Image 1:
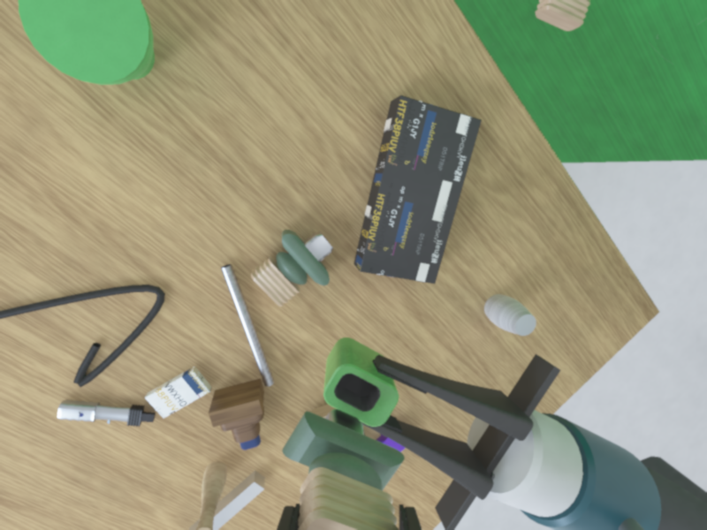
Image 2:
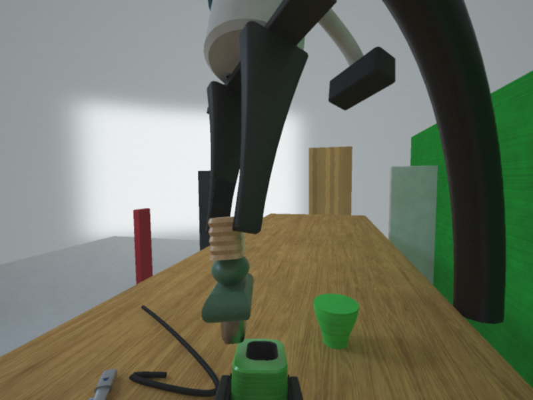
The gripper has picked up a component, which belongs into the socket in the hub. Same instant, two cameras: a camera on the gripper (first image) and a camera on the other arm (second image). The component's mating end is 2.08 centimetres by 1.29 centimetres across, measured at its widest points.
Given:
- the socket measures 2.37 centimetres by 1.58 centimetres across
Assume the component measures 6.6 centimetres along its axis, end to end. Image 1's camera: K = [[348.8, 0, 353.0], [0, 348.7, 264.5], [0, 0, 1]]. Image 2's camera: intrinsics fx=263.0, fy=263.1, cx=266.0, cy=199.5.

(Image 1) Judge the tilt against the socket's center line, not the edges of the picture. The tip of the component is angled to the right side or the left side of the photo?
It is angled to the left side.
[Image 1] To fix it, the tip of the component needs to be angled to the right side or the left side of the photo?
It needs to be angled to the right side.
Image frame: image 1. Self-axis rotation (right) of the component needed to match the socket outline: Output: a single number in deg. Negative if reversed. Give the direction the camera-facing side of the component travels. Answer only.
+1
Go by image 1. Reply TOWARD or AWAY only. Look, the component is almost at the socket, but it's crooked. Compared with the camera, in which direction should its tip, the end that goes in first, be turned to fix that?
AWAY
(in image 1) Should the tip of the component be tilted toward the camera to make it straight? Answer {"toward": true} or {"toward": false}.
{"toward": false}
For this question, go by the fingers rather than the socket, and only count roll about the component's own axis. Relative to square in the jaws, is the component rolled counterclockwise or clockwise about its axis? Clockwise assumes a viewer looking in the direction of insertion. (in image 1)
Clockwise
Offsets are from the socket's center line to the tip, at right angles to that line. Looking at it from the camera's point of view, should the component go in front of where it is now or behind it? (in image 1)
front
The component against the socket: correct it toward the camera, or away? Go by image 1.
toward the camera
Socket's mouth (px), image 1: (357,392)
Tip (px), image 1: (342,420)
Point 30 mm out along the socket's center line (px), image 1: (360,423)
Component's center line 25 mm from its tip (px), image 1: (344,456)
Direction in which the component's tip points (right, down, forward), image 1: [-0.08, -0.26, 0.96]
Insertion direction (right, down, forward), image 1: [-0.04, -0.13, 0.99]
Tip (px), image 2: (235,336)
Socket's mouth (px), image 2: (262,349)
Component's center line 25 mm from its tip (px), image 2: (232,290)
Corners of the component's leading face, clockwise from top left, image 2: (227,330), (245,328), (243,343), (223,344)
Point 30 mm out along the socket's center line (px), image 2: (263,292)
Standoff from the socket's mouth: 6.3 mm
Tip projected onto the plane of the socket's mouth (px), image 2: (234,348)
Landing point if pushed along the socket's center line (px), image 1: (342,414)
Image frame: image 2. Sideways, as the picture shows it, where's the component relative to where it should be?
Too far left
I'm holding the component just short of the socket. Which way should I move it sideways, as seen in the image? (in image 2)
Right.
